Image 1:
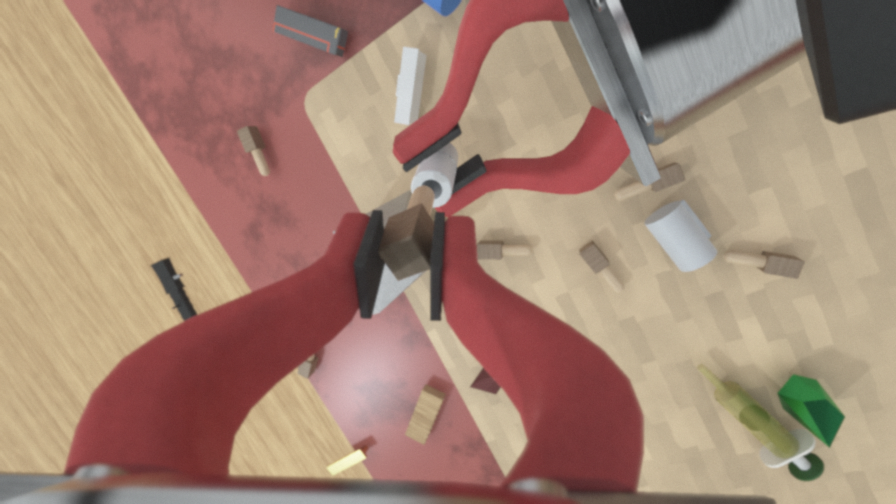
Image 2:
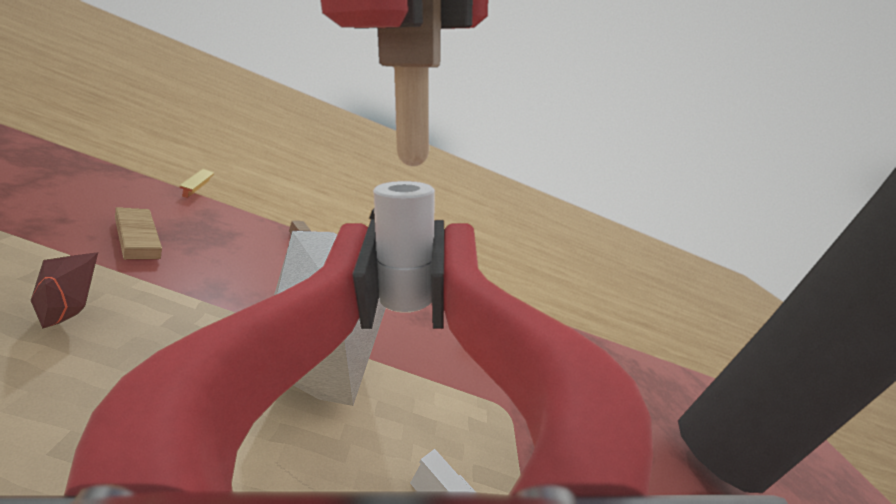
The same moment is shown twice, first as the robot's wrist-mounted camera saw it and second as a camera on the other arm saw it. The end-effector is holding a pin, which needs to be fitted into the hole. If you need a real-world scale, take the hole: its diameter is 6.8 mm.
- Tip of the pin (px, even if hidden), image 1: (424, 191)
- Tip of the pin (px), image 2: (413, 165)
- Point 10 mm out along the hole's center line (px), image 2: (403, 138)
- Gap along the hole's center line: 4.6 mm
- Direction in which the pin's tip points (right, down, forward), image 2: [-0.01, 0.92, 0.40]
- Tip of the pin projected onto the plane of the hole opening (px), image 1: (427, 185)
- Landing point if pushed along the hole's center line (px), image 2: (413, 188)
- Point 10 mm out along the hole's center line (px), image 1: (426, 205)
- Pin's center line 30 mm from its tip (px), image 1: (407, 250)
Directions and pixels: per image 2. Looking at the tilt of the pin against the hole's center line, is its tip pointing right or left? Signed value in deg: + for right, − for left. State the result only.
0
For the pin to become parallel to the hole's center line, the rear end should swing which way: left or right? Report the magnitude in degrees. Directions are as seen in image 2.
0°
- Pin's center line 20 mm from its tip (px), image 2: (411, 57)
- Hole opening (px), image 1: (431, 189)
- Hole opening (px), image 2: (404, 188)
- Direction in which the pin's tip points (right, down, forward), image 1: [0.09, -0.57, 0.81]
